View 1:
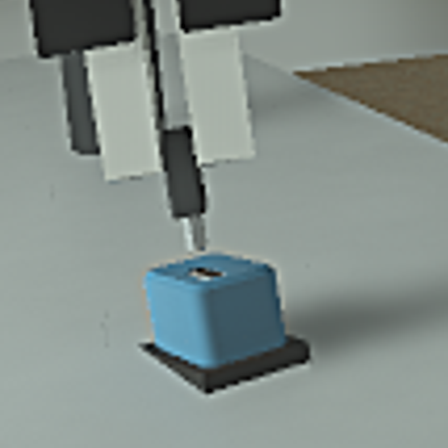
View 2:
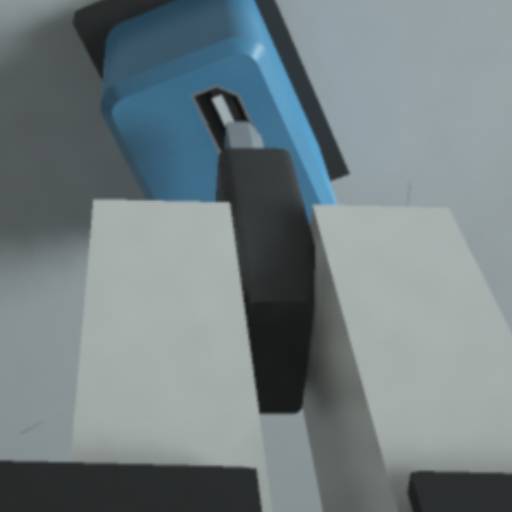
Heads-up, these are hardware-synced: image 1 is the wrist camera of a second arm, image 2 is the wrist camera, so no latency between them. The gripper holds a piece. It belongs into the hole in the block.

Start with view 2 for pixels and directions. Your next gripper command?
Tilt the piece's rear end 3° closer to the camera, pivoting on its tip. Twist it 25° counterclockwise, as seen from its rear end. Shift the piece 1.0 mm closer to the camera. Then push it straight in.

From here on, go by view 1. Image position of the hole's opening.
(203, 273)

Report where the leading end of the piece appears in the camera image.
(197, 248)

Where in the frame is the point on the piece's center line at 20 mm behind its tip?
(183, 169)

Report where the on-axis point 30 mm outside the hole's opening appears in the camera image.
(183, 155)

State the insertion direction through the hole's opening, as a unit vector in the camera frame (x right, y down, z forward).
[0.11, 0.94, 0.32]

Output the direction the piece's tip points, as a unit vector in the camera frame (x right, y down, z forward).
[0.14, 0.95, 0.27]

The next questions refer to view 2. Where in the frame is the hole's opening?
(233, 133)

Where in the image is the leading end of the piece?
(240, 167)

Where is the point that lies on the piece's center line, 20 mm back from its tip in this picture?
(261, 281)

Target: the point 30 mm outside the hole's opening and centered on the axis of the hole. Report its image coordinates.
(259, 289)

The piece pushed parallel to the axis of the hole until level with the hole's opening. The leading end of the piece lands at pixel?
(236, 139)

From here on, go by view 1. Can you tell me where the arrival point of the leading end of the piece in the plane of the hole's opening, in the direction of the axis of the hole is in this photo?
(201, 272)
